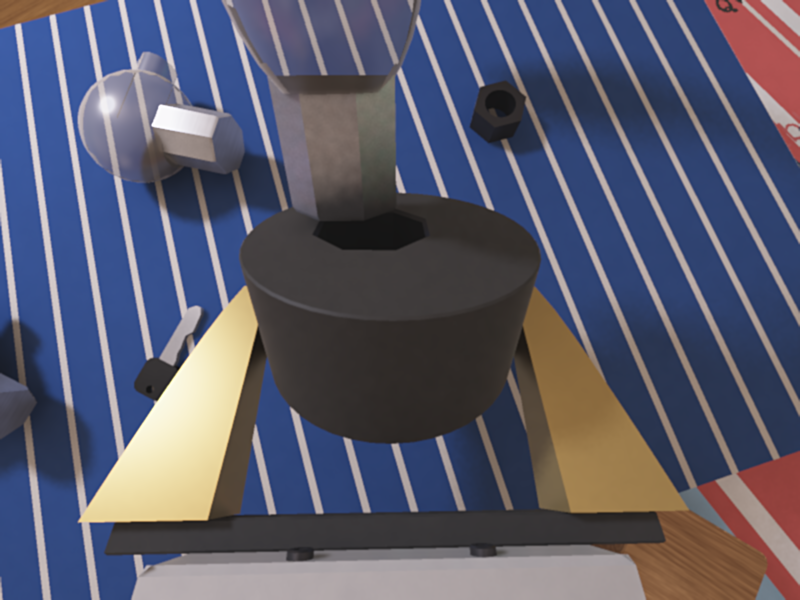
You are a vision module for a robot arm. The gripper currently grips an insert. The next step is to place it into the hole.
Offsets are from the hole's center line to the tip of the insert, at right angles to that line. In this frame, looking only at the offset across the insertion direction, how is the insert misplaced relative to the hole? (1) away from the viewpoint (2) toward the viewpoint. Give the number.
1
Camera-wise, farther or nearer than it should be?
Farther
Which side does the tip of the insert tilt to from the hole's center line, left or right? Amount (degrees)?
Right, 1 degree
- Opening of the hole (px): (372, 226)
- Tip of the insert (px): (347, 204)
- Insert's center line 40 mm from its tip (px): (328, 12)
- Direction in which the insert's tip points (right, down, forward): [0.01, 0.83, 0.56]
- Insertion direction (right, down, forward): [-0.02, 0.83, 0.56]
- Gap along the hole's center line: 0.47 cm
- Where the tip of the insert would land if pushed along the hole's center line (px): (348, 220)
